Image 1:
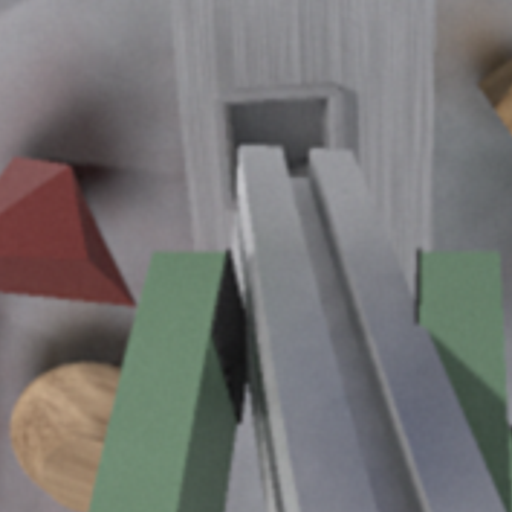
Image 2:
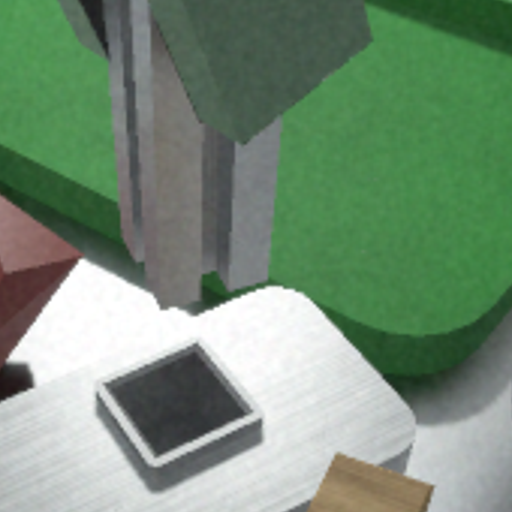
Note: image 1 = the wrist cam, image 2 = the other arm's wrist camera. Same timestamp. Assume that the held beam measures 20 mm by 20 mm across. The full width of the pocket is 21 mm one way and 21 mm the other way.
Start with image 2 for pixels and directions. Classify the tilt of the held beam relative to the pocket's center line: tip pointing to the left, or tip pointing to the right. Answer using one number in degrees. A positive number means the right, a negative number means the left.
-1
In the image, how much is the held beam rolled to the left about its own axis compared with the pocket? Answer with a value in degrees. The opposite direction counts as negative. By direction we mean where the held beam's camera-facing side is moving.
8
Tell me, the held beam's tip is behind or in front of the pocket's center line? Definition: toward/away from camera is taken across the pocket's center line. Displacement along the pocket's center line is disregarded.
behind
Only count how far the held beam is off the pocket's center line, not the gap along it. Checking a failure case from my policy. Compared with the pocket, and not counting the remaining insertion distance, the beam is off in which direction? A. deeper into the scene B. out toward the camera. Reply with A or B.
A
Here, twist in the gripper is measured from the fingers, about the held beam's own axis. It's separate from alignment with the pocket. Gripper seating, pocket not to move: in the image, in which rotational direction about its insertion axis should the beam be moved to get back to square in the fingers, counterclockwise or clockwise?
Counterclockwise
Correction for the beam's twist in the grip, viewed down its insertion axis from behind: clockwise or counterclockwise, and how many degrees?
Counterclockwise 9°
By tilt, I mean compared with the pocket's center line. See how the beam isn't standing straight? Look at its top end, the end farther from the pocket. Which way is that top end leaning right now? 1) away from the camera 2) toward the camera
2
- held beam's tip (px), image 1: (290,199)
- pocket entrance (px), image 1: (281,150)
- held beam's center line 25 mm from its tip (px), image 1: (307,266)
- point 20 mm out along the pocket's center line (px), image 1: (286,188)
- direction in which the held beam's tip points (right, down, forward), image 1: [-0.24, -0.47, 0.85]
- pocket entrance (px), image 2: (177,398)
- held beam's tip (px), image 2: (193,257)
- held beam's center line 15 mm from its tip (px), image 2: (193,187)
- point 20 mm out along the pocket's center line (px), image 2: (173,327)
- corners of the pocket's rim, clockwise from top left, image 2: (109,385), (195,347), (246,411), (157,452)
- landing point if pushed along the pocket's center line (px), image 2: (197,390)
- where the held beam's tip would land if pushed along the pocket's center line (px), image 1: (281,130)
